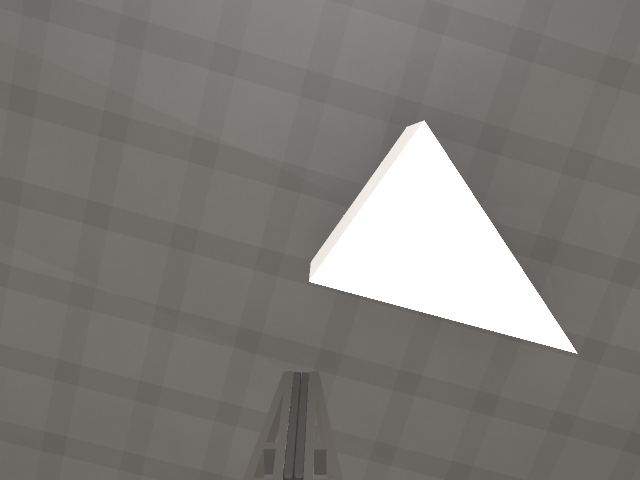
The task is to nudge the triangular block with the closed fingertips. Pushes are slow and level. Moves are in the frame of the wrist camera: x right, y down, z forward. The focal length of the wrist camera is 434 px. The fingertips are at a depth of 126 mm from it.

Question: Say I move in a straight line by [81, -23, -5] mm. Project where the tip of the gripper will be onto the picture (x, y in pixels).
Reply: [591, 302]

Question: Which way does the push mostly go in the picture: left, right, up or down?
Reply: right

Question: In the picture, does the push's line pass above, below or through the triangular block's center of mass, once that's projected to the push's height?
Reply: Below it

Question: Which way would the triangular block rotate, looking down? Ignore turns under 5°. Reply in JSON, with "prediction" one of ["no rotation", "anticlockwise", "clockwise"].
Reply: {"prediction": "anticlockwise"}

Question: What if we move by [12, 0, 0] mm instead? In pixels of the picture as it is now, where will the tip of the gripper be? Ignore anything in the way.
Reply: [341, 380]

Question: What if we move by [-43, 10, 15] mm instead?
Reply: [169, 395]

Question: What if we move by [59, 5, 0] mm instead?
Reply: [505, 398]

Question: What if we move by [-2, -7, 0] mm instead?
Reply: [295, 356]

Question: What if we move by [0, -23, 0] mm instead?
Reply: [301, 301]
